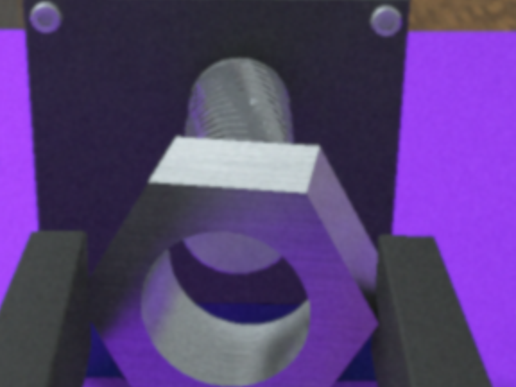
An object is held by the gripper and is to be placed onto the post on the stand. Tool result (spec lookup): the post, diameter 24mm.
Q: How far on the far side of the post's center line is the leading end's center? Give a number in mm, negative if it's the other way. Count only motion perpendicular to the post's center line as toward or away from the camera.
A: -13.2
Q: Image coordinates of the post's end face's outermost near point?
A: (238, 170)
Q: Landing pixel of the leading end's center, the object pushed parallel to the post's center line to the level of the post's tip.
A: (244, 159)
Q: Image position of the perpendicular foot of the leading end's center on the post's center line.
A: (238, 326)
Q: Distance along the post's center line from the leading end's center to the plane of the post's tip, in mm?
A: 38.2 mm
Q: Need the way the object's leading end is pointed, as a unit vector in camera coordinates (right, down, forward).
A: [0.16, -0.38, 0.91]
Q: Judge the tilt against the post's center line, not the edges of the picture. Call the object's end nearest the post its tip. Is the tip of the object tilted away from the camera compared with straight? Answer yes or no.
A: yes
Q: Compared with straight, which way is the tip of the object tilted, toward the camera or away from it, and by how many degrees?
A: Away from the camera, 5°
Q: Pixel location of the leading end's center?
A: (245, 255)
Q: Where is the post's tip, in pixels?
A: (238, 222)
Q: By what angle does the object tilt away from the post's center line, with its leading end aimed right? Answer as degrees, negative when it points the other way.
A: +8
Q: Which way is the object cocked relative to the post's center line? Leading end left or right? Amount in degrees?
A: 8° right
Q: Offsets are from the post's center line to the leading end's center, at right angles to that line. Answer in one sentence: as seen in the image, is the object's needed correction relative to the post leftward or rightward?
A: Its needed correction is leftward.
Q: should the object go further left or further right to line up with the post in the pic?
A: further left
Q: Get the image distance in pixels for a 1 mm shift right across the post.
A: 5.2
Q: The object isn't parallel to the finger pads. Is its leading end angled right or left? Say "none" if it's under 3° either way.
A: Right
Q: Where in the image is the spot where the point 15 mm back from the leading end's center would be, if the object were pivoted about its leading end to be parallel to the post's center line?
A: (245, 302)
